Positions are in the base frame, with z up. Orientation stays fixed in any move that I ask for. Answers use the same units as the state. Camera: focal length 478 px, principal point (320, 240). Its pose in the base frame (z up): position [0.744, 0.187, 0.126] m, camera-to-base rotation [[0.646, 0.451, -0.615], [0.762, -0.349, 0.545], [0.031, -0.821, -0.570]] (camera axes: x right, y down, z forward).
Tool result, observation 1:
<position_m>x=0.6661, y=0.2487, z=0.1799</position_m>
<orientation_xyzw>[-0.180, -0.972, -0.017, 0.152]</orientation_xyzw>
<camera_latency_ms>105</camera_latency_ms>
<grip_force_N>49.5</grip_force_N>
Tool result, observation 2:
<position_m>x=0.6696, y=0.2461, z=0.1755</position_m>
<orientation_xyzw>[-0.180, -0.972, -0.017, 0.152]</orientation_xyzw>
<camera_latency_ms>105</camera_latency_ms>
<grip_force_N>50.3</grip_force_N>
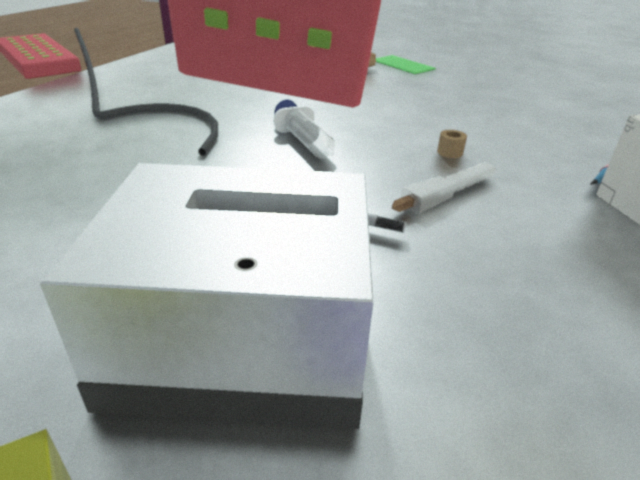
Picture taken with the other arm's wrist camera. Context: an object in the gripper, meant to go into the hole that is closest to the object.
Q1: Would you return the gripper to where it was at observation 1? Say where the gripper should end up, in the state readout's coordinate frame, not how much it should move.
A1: x=0.6661, y=0.2487, z=0.1799

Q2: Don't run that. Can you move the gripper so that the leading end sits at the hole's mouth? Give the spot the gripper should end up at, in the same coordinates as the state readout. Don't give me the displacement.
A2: x=0.6626, y=0.2464, z=0.1367
